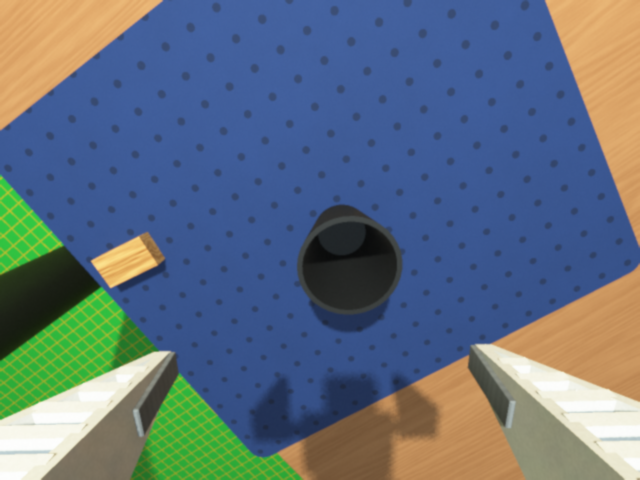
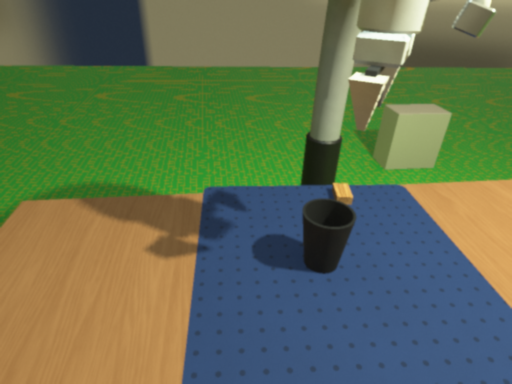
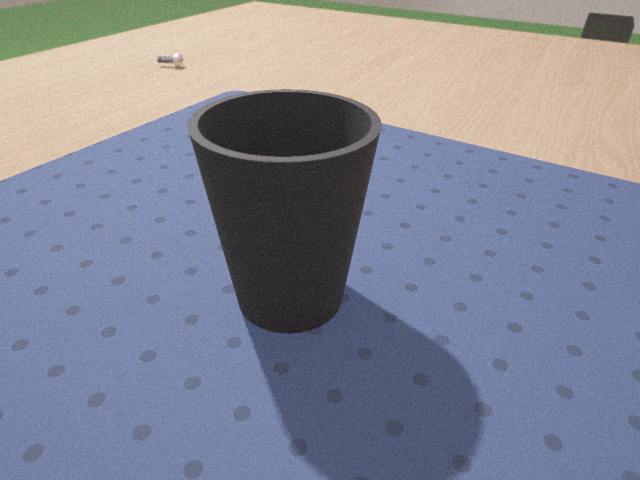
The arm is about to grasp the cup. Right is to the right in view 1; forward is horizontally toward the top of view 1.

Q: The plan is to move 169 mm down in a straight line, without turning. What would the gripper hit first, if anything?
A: The cup
